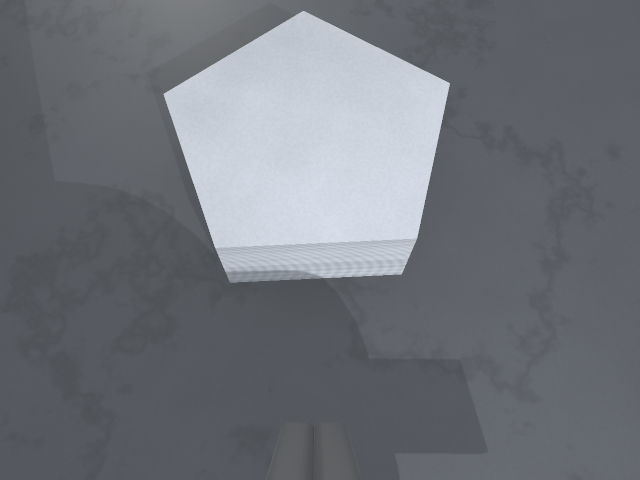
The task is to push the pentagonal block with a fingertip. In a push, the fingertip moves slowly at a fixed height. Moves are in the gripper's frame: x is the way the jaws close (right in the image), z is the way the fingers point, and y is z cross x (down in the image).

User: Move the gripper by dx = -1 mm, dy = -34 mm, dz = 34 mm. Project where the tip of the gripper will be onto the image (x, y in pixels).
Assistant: (314, 224)

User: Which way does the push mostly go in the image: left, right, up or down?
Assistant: up

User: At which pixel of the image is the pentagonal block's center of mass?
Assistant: (310, 153)

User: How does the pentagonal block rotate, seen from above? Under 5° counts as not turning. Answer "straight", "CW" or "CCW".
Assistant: straight

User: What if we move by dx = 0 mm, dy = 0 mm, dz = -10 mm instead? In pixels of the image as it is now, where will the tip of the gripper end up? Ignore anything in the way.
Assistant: (313, 473)

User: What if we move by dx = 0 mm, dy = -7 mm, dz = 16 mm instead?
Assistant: (314, 363)
